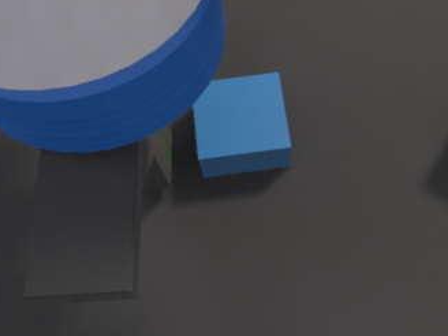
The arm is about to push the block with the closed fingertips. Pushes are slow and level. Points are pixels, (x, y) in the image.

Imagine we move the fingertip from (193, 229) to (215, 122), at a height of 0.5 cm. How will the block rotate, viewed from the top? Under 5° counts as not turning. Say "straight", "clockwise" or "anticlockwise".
clockwise
